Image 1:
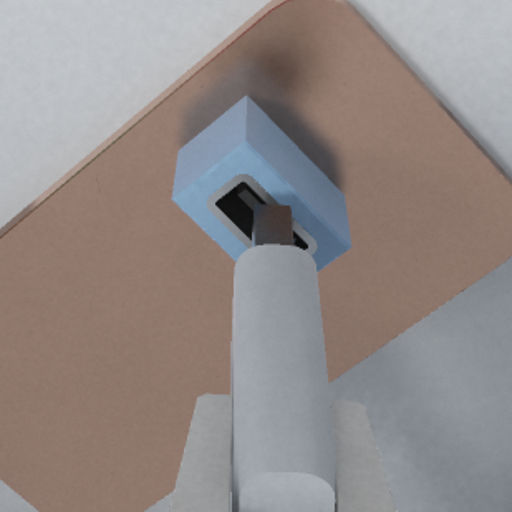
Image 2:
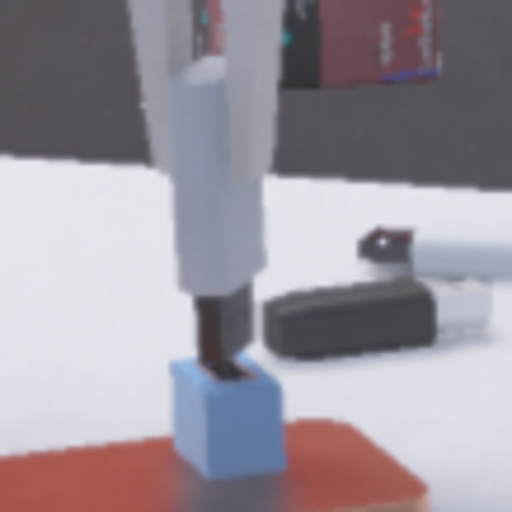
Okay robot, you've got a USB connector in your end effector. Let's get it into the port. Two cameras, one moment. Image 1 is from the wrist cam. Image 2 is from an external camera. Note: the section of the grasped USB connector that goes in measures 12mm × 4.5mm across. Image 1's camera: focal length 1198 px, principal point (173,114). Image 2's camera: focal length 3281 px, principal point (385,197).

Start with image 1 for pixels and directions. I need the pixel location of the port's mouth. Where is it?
(262,225)

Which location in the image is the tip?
(270,244)

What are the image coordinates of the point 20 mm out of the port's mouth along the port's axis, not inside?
(262,316)

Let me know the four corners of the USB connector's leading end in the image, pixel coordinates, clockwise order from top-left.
(253,203), (291,204), (286,284), (249,283)

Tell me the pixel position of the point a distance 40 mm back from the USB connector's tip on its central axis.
(282,494)

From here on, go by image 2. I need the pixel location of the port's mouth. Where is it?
(225,370)

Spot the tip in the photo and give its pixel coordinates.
(227,353)

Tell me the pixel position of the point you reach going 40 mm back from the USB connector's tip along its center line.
(212,102)

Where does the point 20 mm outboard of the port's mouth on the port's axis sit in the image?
(220,243)

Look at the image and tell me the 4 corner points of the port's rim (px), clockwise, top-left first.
(198,362), (229,358), (252,378), (221,381)

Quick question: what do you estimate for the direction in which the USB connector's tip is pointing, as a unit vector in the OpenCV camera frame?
[0.04, 0.96, 0.29]

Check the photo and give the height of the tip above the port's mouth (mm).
3.0 mm

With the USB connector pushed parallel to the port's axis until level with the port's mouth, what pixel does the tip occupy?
(228,372)

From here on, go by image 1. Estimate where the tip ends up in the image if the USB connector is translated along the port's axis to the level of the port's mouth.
(269,232)

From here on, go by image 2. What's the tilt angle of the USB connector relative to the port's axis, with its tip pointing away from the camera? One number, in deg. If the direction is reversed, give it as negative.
4.8

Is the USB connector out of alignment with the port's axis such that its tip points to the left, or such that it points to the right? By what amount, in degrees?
Right, 1.1 deg

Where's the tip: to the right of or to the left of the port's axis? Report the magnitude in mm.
Right, 0.4 mm

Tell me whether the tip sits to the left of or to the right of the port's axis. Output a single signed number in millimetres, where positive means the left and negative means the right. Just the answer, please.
-0.4

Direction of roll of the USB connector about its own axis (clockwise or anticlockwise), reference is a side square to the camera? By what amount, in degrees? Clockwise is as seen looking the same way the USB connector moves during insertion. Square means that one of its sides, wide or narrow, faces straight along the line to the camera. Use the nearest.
Can't tell exactly from this view: somewhere between 45.0 deg clockwise and 17.0 deg clockwise. I'd look again from closer, or from another side.

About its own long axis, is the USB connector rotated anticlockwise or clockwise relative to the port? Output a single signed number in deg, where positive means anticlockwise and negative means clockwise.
-43.8

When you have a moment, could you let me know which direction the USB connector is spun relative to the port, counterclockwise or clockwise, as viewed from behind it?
Clockwise

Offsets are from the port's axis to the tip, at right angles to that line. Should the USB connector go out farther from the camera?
Yes

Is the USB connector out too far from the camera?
No

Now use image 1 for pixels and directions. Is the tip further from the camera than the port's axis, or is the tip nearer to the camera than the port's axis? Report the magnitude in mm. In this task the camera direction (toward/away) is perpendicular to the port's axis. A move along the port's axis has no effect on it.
Further, 1.0 mm

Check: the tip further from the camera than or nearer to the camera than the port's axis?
Further
